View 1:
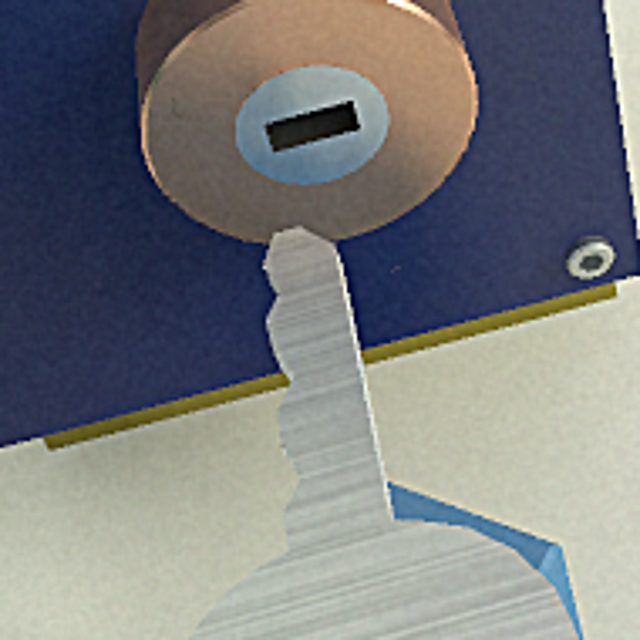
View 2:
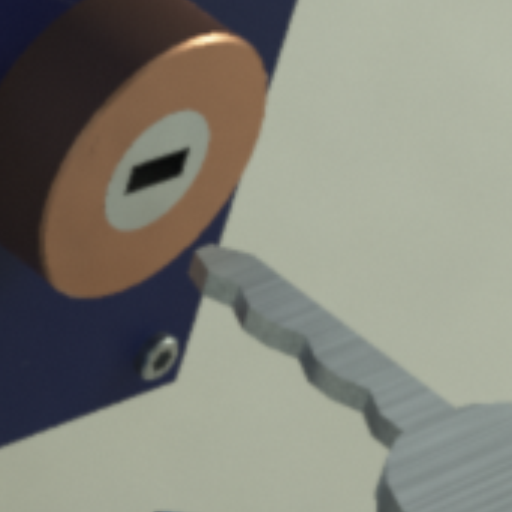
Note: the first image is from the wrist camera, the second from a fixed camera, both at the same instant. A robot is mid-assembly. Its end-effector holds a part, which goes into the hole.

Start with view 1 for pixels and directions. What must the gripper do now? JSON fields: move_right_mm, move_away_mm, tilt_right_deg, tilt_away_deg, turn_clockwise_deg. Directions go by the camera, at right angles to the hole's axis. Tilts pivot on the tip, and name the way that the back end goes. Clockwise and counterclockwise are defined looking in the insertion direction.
{"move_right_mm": 3.4, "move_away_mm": -2.6, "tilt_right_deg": 0, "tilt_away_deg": 0, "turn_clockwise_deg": 1}
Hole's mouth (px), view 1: (312, 126)
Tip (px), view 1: (290, 241)
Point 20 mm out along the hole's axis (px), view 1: (346, 300)
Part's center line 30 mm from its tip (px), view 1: (347, 564)
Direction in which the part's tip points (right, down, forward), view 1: [-0.18, -0.61, 0.77]
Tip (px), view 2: (199, 258)
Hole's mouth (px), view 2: (156, 170)
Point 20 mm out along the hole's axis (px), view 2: (308, 285)
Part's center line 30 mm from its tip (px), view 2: (436, 439)
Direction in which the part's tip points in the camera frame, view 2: [-0.60, -0.59, 0.54]
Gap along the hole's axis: 10 mm
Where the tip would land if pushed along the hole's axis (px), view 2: (123, 200)
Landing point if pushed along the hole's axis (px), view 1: (276, 156)
